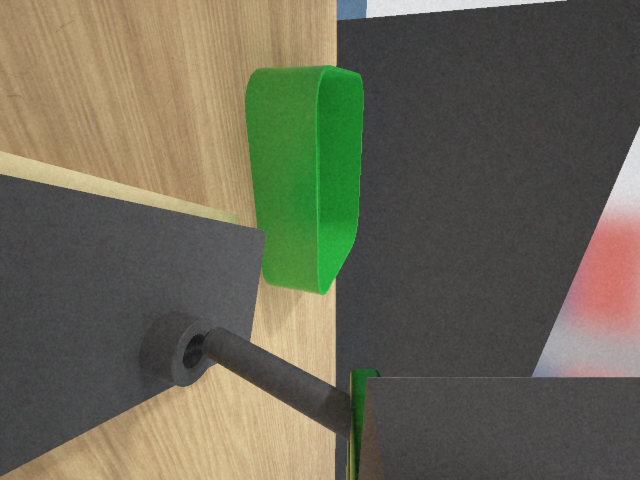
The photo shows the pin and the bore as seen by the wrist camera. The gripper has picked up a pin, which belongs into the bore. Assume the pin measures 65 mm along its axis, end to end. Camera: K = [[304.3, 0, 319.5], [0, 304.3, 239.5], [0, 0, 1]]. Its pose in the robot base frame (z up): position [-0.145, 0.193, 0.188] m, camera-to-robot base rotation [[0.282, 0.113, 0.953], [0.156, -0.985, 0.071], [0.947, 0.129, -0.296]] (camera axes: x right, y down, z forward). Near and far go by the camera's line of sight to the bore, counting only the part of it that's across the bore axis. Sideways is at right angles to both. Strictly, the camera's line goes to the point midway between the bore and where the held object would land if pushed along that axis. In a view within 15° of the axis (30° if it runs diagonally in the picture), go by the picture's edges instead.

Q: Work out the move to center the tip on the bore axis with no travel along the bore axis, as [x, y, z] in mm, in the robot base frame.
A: [0.9, -5.3, 0.0]
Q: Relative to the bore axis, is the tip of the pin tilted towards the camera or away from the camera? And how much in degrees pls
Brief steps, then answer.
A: Tip at (209, 338)
30 mm back along its center line: (287, 382)
If it were straight, that would be at (295, 361)
The difference has a component of 0.6 px towards the camera
At about 1.04 px/mm, that's 0.6 / 1.04 = 0.6 mm
Its tail end leans asin(0.6 / 30) = 1° that way, so its tip points away from the camera
=> 1 degree away
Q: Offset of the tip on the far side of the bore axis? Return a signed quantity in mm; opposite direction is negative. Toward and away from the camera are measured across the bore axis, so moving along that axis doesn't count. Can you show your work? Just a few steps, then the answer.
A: Tip at (209, 338), bore at (197, 351)
Gap along the axis ≈ 4.2 mm
Pushed straight in, it lands at (198, 335)
Its miss has a component of 4.7 px towards the camera
Scale that way ≈ 1.77 px/mm
Offset = 4.7 / 1.77 = 2.7 mm
=> -2.7
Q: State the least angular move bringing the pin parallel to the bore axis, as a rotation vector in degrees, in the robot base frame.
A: [-10, 5, 0]
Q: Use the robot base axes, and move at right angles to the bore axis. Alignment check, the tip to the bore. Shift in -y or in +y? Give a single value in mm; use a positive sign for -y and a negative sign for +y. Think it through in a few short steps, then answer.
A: Move down in the image ≈ 4.6 mm, along [-0.35, -0.94, 0.00]
Move away from the camera ≈ 2.6 mm, along [0.94, -0.35, 0.00]
y: 4.6 × -0.94 + 2.6 × -0.35 = -5.2 mm
=> 5.2
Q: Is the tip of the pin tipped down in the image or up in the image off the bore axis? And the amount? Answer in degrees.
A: 11 degrees up
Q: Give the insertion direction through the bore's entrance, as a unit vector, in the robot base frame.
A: [0.00, 0.00, -1.00]
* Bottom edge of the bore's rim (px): (190, 369)
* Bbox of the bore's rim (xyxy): [185, 334, 208, 369]
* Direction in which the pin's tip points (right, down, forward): [-0.88, -0.29, 0.38]
